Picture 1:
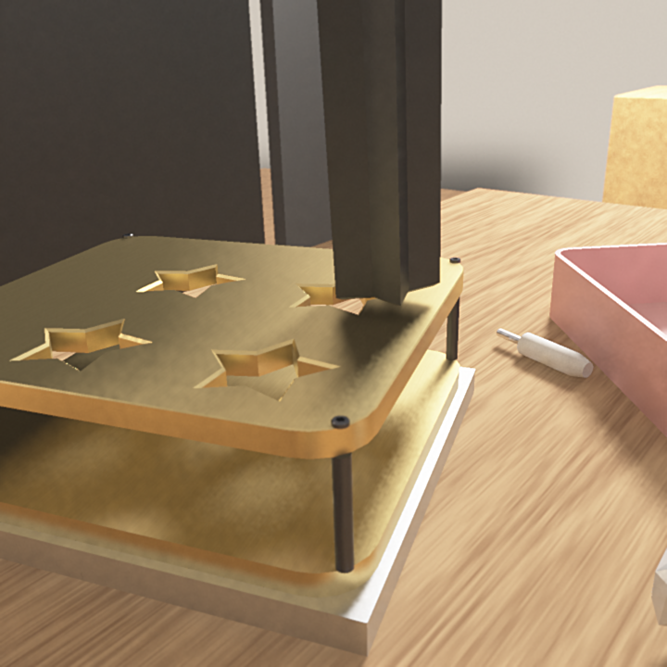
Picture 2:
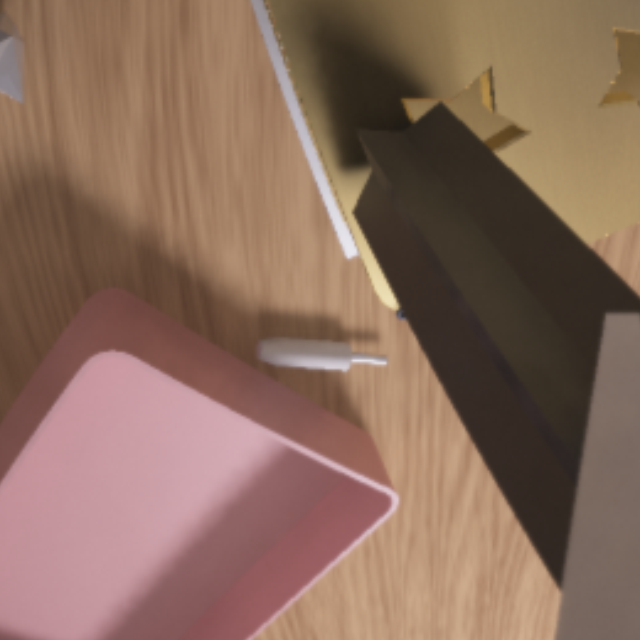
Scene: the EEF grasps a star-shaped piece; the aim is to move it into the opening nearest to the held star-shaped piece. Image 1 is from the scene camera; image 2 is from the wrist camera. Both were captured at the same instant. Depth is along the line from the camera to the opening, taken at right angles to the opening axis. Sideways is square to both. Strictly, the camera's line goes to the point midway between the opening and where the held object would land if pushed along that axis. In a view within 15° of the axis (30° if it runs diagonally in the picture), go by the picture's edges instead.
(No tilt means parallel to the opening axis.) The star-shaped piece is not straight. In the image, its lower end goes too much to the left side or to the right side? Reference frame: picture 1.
right
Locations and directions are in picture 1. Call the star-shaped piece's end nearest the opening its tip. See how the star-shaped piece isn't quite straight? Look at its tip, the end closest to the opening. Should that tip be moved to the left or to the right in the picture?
Left
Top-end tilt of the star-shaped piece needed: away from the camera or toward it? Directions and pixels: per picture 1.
The top end needs tilting 4° away from the camera.
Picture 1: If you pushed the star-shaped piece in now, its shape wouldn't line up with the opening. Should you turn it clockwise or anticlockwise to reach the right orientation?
Turn it anticlockwise.
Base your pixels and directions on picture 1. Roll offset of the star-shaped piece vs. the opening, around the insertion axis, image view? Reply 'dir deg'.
cw 3
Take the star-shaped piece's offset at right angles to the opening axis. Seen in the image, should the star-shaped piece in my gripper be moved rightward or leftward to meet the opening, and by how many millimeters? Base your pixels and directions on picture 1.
Leftward, 15.2 mm
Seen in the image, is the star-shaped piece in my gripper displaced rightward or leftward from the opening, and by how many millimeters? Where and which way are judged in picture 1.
Rightward, 15.2 mm
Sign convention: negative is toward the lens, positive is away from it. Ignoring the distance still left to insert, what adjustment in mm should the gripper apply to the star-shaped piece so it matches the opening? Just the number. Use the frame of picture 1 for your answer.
4.6
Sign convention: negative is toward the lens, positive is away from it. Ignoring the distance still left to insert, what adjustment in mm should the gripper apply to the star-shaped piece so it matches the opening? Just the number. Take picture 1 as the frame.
4.6
